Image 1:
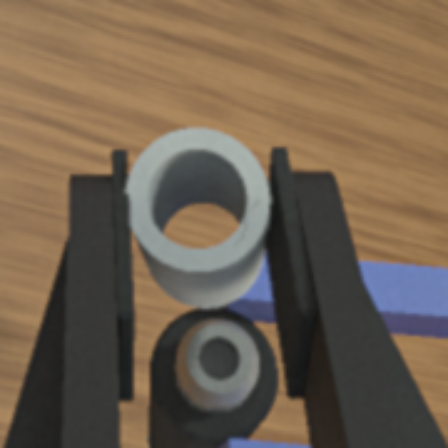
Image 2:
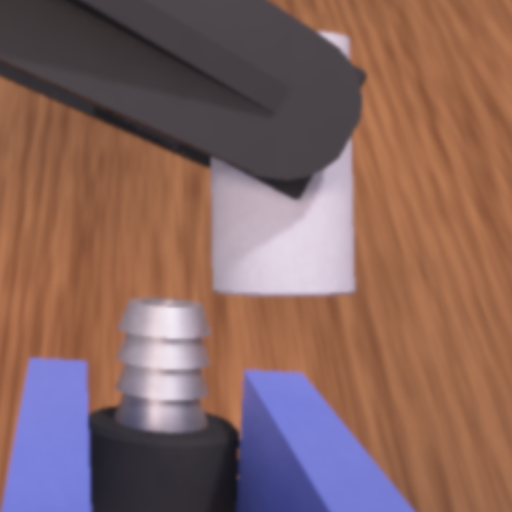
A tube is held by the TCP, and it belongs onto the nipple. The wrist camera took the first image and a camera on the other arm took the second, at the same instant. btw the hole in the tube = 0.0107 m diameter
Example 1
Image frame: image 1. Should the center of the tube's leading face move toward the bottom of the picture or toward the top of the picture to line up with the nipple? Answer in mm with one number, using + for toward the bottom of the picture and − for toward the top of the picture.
13.4
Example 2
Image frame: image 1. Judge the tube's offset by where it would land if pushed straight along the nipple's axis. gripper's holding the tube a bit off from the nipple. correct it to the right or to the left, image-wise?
to the right
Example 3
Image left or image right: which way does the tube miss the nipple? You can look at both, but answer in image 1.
Image left
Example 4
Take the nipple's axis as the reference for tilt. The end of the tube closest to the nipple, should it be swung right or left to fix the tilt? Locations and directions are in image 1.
It should be swung left.
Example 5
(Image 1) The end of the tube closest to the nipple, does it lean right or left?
It leans right.
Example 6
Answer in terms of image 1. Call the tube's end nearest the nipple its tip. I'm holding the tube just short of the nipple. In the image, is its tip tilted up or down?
Up
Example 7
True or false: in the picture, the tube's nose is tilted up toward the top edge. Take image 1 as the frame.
True
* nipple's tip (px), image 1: x=219, y=358
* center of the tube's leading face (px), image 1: x=203, y=245
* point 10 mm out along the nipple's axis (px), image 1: x=223, y=345
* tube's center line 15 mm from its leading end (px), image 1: x=200, y=222
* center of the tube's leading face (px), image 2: x=282, y=292
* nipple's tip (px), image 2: x=165, y=302
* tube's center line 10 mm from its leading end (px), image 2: x=281, y=203
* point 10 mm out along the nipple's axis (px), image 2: x=168, y=212
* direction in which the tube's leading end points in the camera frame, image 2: [0.00, 1.00, -0.05]
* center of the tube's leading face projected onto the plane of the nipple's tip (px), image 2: x=282, y=305
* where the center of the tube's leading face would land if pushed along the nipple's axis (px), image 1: x=203, y=248
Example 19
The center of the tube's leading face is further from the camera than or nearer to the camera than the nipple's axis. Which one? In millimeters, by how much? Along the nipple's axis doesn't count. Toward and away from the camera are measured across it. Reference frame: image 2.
further, 4.2 mm
